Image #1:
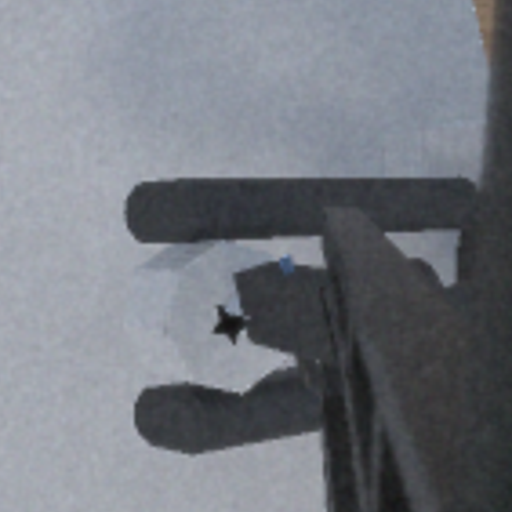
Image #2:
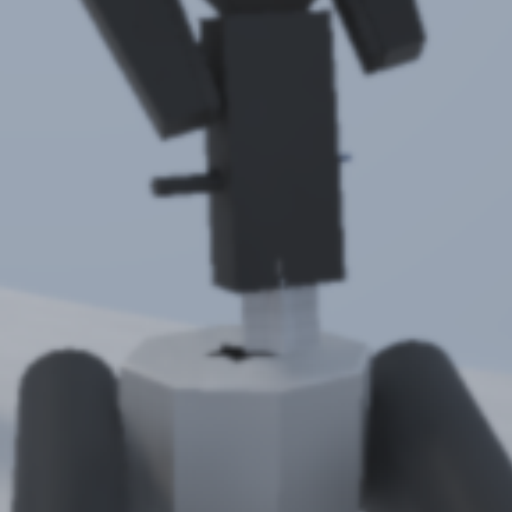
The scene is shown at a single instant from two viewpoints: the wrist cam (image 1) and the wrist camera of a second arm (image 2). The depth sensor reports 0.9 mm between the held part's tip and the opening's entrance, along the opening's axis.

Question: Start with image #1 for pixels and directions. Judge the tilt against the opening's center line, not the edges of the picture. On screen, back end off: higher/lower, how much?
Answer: Lower, 3°
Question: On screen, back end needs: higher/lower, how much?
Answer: Higher, 3°
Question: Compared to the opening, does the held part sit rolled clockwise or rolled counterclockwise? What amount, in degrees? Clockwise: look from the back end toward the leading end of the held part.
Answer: 8° counterclockwise
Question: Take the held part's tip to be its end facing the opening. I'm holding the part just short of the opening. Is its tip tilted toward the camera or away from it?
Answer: Away from the camera.
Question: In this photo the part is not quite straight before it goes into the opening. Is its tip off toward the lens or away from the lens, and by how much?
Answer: Away from the lens, 4°
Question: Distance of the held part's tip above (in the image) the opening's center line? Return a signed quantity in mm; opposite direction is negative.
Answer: 4.0
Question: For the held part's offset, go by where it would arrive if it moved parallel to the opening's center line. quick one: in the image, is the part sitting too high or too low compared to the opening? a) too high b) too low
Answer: a
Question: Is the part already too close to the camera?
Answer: No
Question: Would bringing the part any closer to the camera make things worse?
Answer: No
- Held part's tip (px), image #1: x=242, y=298
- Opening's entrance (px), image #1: x=231, y=321
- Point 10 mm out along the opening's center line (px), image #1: x=263, y=326
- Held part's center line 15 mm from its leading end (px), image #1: x=286, y=307
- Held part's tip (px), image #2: x=281, y=346
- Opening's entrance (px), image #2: x=240, y=352
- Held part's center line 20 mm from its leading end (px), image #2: x=272, y=148
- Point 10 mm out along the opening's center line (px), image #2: x=241, y=256
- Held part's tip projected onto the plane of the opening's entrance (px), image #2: x=281, y=354
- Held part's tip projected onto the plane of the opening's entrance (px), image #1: x=239, y=297
